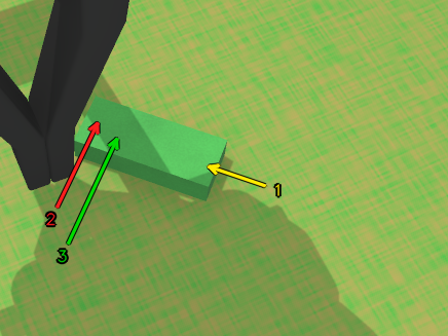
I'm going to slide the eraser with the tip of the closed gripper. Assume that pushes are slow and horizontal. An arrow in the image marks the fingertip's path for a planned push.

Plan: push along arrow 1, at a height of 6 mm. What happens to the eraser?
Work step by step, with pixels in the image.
The push goes from (264, 185) to (209, 166).
In the image, it goes mostly left.
The center of mass is at (150, 148).
The push's line passes through the center of mass.
Pushing left, through the center of mass, slides it with almost no turn.
Answer: It slides along with almost no turn.
